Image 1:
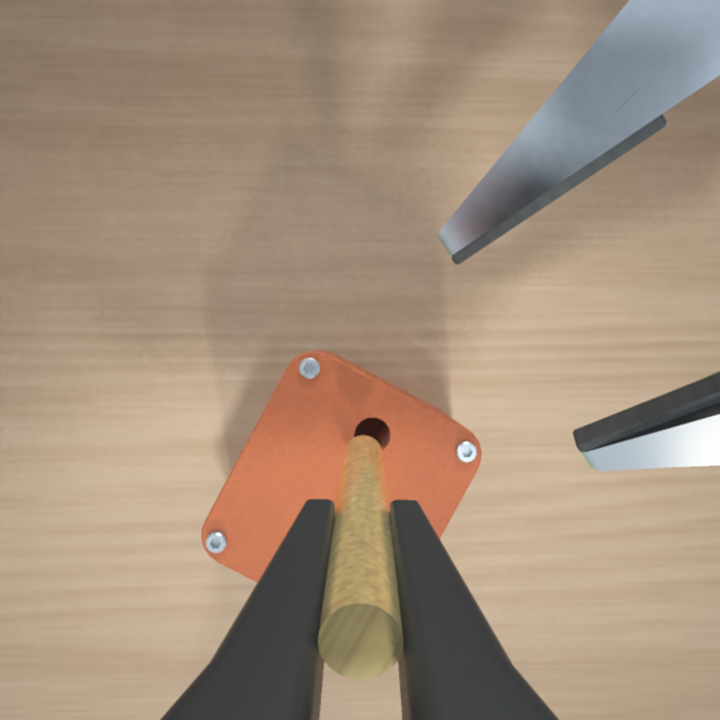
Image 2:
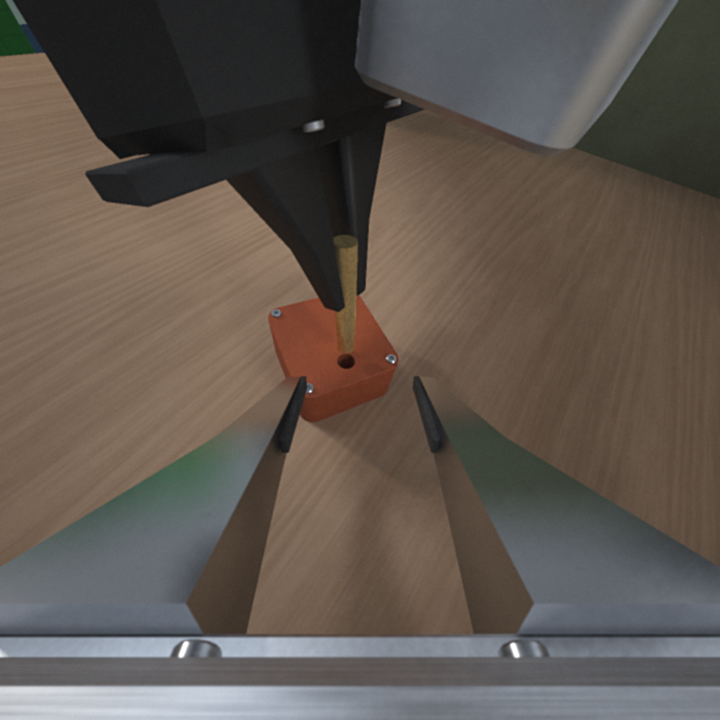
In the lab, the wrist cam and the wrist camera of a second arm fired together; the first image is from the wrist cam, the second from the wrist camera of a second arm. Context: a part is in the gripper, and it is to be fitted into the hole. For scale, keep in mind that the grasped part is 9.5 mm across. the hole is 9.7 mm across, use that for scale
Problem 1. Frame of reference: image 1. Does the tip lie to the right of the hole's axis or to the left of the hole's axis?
left
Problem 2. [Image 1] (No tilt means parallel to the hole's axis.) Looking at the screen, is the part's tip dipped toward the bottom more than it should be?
No
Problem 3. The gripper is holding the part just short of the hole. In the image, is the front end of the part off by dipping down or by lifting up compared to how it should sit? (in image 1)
up
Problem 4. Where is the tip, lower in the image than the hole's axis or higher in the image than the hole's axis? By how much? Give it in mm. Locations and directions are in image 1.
3.0 mm lower
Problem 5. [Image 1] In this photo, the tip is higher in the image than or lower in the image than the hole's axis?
lower
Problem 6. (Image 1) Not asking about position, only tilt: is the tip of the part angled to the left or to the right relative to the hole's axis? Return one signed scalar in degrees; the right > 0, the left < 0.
2
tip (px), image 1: (363, 454)
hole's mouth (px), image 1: (372, 435)
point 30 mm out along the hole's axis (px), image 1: (379, 468)
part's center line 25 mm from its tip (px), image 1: (362, 503)
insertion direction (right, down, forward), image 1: [-0.02, -0.03, 1.00]
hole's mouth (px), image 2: (346, 361)
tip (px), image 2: (345, 346)
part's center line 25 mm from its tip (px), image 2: (345, 308)
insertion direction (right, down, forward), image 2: [-0.11, 0.56, 0.82]
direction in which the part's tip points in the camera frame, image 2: [-0.03, 0.63, 0.77]
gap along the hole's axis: 7.8 mm
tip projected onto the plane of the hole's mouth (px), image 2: (344, 355)
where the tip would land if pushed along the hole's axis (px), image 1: (362, 446)
